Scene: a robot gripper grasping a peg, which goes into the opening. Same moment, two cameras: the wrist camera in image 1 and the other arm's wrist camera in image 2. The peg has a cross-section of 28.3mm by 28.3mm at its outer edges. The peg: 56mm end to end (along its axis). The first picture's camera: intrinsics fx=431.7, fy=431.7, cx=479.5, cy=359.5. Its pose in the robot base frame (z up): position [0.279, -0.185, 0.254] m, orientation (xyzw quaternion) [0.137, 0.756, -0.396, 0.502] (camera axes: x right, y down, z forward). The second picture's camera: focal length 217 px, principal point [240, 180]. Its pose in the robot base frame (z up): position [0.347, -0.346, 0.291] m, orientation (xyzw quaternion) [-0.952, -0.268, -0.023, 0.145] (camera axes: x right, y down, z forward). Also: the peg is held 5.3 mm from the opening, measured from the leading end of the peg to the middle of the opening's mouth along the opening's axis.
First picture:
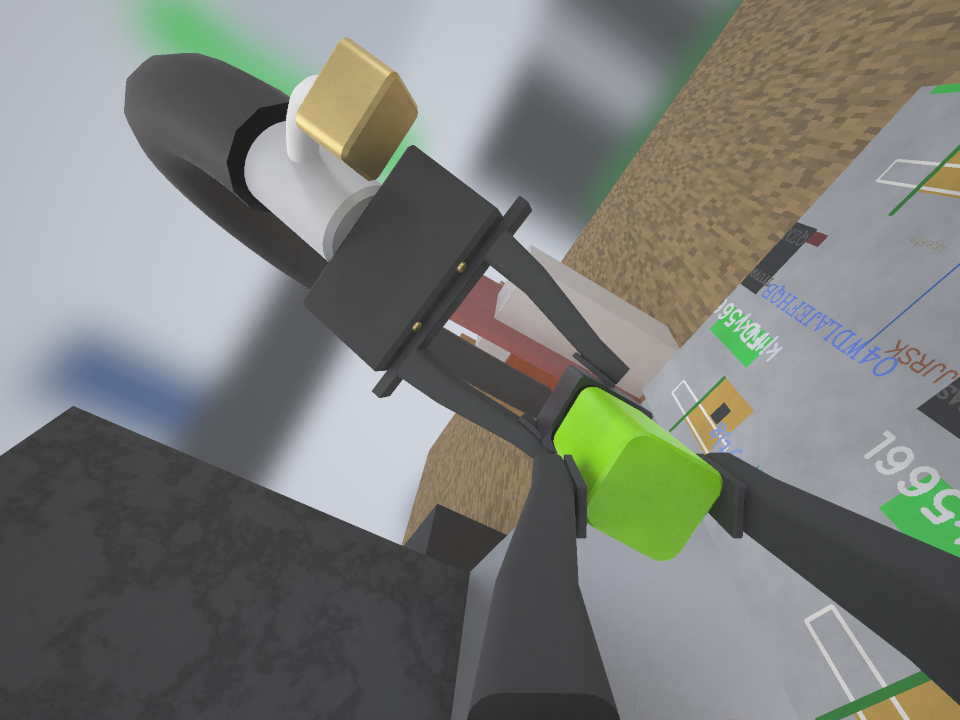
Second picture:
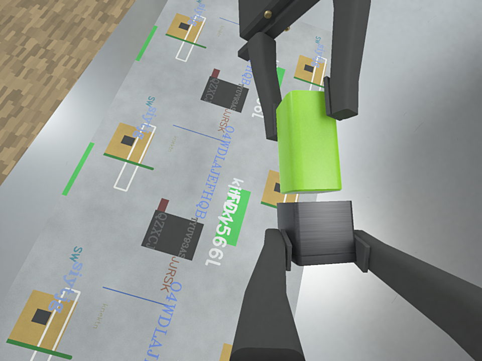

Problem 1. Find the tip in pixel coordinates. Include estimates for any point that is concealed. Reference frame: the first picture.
[599, 431]
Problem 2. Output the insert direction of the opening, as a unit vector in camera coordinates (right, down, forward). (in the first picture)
[0.04, -0.14, 0.99]
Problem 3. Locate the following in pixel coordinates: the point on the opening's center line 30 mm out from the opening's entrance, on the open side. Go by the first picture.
[618, 457]
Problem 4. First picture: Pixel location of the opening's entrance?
[597, 429]
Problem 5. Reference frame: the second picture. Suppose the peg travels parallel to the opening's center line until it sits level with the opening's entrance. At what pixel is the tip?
[309, 201]
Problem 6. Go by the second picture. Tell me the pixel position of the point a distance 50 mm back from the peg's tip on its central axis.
[303, 110]
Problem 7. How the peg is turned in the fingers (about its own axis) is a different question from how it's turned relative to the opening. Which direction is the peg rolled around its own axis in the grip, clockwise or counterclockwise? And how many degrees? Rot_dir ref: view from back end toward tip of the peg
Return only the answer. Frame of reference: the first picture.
clockwise, 30 degrees
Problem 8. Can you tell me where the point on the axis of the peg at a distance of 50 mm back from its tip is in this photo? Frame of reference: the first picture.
[645, 489]
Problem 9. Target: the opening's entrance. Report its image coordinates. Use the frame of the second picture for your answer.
[310, 201]
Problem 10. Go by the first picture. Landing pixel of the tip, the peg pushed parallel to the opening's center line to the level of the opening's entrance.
[596, 427]
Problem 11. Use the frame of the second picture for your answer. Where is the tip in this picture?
[309, 192]
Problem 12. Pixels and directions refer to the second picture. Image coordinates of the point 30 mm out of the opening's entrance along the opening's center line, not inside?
[307, 151]
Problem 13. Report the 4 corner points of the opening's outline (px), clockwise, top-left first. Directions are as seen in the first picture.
[584, 379], [649, 416], [609, 478], [545, 442]
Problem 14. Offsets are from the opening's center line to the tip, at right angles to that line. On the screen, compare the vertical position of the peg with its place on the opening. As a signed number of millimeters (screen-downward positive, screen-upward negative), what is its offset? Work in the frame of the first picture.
-0.9 mm
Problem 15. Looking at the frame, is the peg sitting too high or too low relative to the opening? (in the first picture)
Too high
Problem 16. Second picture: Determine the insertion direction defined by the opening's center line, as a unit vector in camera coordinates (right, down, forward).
[0.03, 0.99, -0.11]
